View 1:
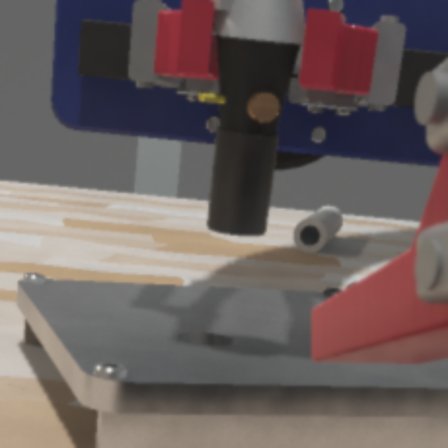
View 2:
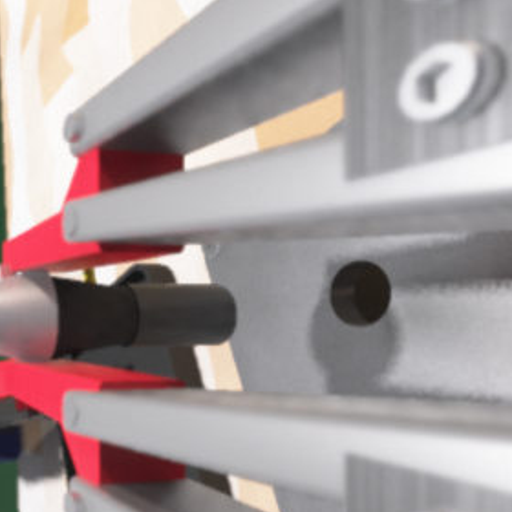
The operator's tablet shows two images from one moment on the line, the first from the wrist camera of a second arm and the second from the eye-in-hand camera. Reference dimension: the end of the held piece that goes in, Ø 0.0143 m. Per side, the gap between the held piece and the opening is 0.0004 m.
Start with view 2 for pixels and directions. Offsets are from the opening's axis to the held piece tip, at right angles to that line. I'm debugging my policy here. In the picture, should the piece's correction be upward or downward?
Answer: Upward
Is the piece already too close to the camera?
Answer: No
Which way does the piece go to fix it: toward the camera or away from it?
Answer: Toward the camera, 9.4 mm.
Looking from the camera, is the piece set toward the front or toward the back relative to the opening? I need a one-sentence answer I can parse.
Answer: It is set toward the back.
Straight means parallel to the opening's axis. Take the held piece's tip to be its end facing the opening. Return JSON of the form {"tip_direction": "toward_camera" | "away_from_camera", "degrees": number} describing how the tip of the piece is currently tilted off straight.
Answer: {"tip_direction": "toward_camera", "degrees": 4}
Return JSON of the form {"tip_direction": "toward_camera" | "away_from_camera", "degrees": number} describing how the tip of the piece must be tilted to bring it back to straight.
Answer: {"tip_direction": "away_from_camera", "degrees": 4}
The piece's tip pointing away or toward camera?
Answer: toward
